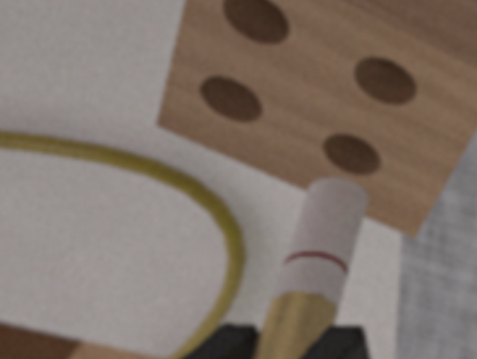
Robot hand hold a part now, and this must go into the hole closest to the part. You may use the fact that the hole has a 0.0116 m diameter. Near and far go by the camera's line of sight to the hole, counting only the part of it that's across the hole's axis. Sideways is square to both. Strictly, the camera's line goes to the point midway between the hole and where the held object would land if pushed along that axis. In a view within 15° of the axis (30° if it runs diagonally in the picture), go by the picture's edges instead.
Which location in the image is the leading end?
x=338, y=195
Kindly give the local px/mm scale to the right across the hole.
5.4
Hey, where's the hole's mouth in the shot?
x=352, y=155
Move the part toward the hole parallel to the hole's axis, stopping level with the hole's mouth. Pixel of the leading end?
x=363, y=158
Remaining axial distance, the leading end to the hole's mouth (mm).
10.7 mm
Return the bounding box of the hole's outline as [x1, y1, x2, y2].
[322, 133, 381, 176]
